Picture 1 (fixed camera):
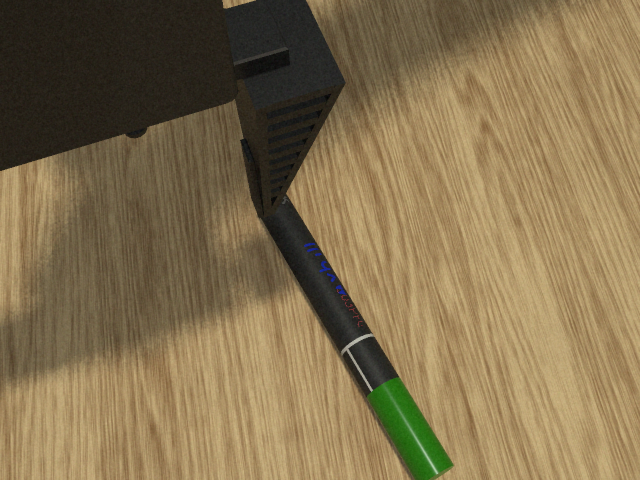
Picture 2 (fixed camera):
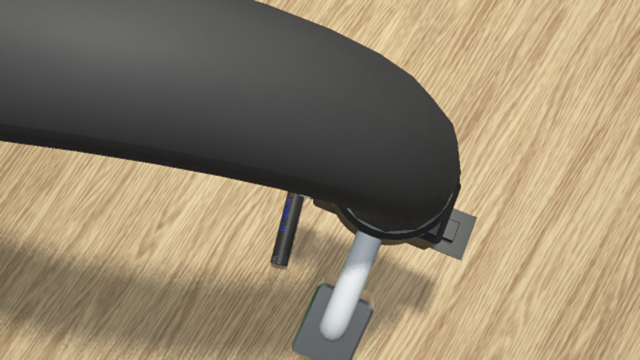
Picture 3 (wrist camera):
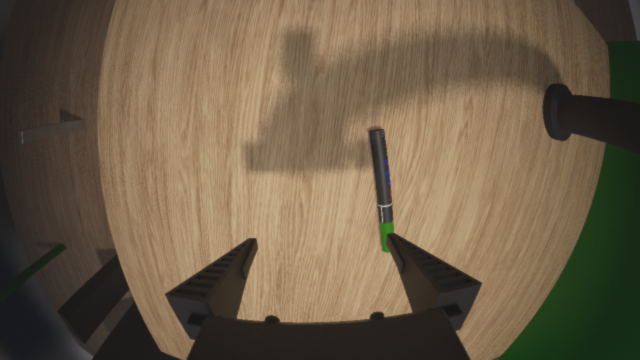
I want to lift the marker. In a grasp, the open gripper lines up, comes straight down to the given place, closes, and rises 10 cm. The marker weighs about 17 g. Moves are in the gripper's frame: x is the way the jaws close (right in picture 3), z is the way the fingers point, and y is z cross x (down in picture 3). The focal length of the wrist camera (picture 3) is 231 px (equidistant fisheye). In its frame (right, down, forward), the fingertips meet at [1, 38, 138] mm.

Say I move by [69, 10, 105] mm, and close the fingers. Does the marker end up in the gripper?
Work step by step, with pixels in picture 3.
Open fingertips: [347, 196] and [418, 193]
Their height above the table: 7 mm
Way in: clear.
The fingers overlap it by 9 mm from their tips.
Width at the pads: 16 mm
Once gripped, the pads press on it about 10° from head-on.
Weight: about 17 g
Center of mass: [384, 195], 1 mm horizontally from the middle of where it's gripped
The pads can hold that.
Answer: Yes

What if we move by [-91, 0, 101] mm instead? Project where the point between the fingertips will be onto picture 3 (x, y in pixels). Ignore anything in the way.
[234, 191]

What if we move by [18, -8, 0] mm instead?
[352, 229]

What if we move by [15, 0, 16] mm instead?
[343, 228]

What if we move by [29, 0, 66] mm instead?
[353, 200]
